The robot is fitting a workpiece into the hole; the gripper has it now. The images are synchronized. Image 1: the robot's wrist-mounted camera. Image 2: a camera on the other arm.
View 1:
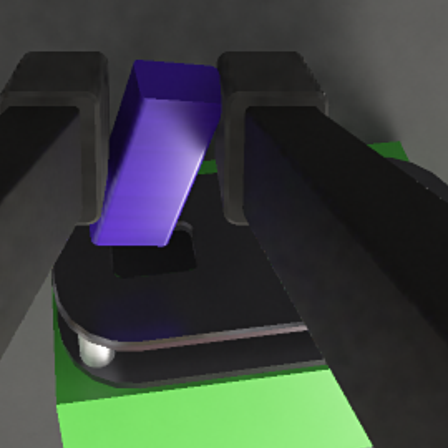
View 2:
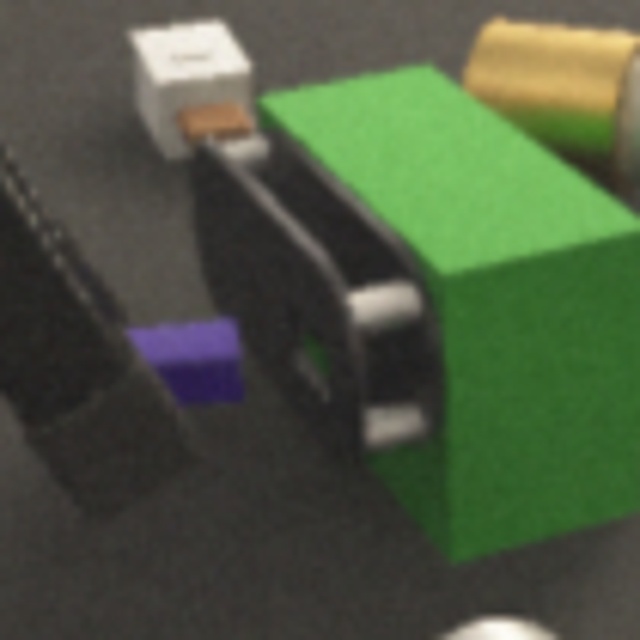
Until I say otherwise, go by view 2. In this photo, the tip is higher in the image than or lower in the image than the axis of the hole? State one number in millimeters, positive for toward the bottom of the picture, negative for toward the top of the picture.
-1.1
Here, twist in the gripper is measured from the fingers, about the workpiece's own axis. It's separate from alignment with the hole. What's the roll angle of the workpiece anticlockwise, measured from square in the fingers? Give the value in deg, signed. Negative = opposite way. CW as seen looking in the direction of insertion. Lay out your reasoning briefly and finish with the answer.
Across its tip, its midline runs from (236, 335) to (240, 383)
Square in the fingers, that would run from (237, 338) to (240, 380)
So it's rolled about 11° anticlockwise
Final answer: 11
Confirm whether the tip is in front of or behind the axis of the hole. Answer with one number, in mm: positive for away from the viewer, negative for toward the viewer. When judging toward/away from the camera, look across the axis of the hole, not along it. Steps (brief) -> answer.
View 2: tip at (238, 359), hole at (310, 351)
View 1: tip at (127, 225), hole at (153, 248)
Let g be the gap along the axis, d the offset away from view 2's camera, and s the offset downward in view 2
s ≈ -1.1 mm
In view 2 it looks 8.7 mm out along the axis: 0.95 g + 0.3 d = 8.7
In view 1 it looks -3.4 mm across the axis (right is positive): 0.8 d - 0.6 s = -3.4
Solving: g = 10.8 mm, d = -5.1 mm
Final answer: -5.1
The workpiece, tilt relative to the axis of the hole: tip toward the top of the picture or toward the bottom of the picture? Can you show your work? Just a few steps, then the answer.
Tip at (238, 359)
10 mm back along its center line: (156, 368)
If it were straight, that would be at (160, 378)
The difference has a component of 10.6 px toward the top of the picture
At about 8.34 px/mm, that's 10.6 / 8.34 = 1.3 mm
Its tail end leans asin(1.3 / 10) = 7° that way, so its tip points toward the bottom of the picture
Final answer: Down
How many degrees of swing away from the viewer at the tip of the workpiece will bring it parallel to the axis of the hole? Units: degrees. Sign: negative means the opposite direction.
13
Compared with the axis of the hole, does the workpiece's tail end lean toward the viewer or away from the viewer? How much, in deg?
13° away
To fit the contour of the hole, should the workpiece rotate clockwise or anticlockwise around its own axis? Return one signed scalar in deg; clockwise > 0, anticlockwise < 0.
3
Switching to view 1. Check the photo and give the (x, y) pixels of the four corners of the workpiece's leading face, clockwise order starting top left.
(86, 205), (160, 207), (169, 246), (91, 245)
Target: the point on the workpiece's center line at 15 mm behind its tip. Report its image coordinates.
(156, 147)
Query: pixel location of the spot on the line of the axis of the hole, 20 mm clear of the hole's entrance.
(152, 155)
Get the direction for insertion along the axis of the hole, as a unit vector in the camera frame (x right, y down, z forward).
[0.00, 0.77, 0.64]
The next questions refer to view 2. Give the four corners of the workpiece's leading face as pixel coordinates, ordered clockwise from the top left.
(233, 317), (240, 354), (244, 403), (237, 364)
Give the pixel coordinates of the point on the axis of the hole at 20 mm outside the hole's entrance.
(158, 387)
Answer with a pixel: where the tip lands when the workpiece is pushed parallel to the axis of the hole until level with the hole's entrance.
(320, 340)
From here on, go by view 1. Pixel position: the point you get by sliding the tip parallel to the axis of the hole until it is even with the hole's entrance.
(129, 272)
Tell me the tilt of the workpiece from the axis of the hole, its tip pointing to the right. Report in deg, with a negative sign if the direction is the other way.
-15
